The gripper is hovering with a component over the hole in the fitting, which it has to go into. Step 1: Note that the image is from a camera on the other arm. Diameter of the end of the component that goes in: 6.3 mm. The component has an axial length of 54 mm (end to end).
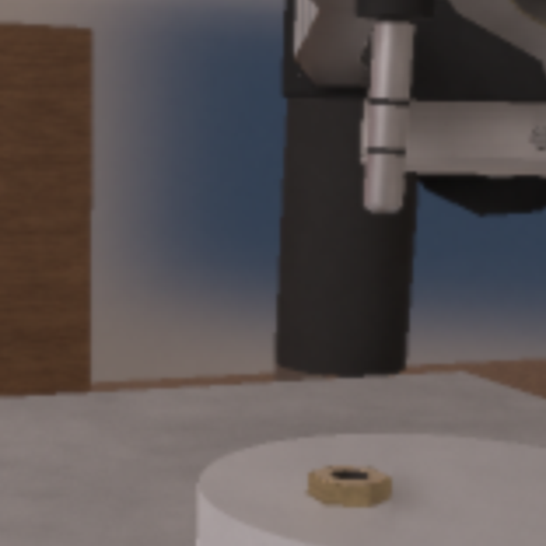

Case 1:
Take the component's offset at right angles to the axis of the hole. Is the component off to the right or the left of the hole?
It's off to the right.
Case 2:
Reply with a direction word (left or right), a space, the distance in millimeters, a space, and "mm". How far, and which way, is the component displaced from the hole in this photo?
right 2.9 mm
